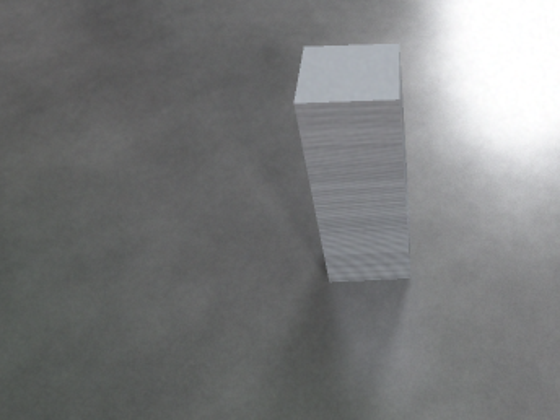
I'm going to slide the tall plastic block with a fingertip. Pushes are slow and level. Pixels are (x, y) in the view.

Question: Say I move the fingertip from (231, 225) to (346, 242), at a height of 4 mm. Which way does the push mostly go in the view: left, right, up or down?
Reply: right

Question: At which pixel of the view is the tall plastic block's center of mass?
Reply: (361, 172)

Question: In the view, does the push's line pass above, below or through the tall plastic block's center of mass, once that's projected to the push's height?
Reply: Through it

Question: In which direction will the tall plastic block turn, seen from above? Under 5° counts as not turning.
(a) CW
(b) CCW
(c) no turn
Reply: c
